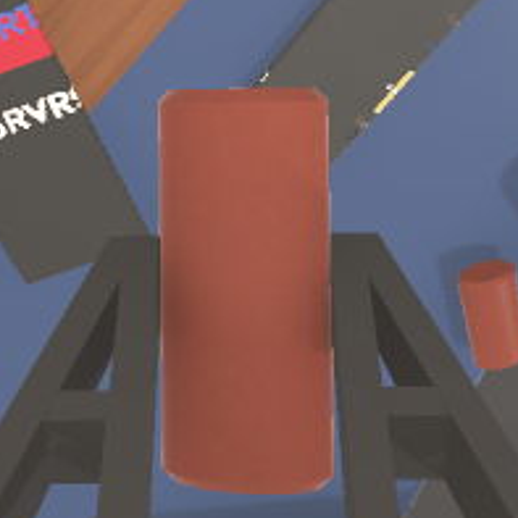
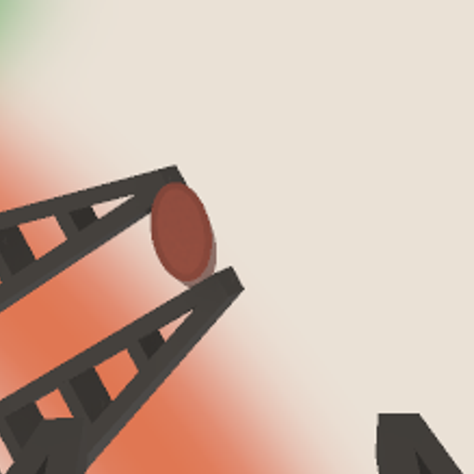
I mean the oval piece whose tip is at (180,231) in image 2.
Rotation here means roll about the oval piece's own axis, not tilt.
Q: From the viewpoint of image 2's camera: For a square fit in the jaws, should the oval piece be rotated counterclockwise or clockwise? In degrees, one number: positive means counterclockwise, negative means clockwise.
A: +18
